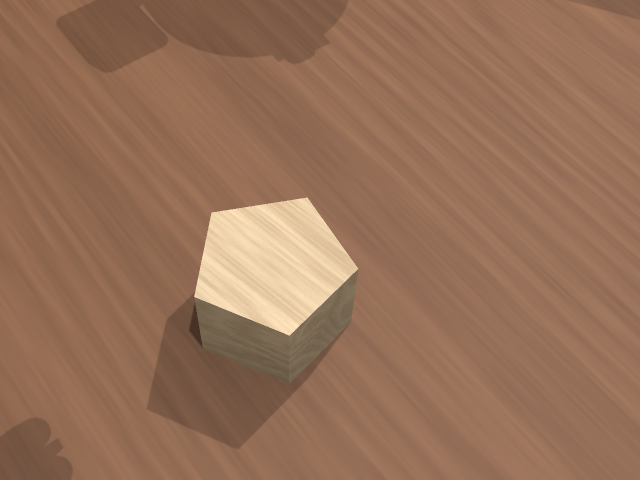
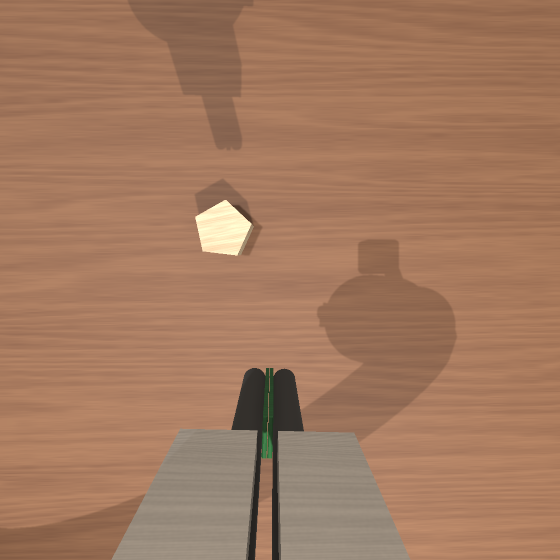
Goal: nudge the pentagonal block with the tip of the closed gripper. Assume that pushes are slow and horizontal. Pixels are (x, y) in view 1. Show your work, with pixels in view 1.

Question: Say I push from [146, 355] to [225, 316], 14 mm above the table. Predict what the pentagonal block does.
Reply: Center of mass: [272, 288]
The line of the push goes through the center of mass.
That leaves almost no lever to turn it.
Answer: It slides along with almost no turn.
